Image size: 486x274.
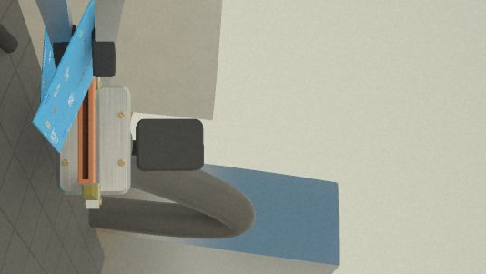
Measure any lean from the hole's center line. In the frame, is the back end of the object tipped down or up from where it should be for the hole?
up
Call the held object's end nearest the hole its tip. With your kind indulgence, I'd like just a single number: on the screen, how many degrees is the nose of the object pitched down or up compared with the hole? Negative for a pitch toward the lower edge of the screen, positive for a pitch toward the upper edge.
-2°
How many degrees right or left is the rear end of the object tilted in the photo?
2° right.
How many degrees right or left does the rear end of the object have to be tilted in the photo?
2° left.
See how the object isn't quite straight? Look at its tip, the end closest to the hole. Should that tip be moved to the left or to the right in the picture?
Right
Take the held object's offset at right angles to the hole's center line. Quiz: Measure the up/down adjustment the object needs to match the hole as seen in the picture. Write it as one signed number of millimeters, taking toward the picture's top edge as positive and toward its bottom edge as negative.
-9 mm
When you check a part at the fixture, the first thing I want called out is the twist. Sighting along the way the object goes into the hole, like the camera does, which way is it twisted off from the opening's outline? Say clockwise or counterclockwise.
clockwise
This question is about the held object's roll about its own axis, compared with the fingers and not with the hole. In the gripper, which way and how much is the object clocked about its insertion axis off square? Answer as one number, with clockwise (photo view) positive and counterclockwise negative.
24°
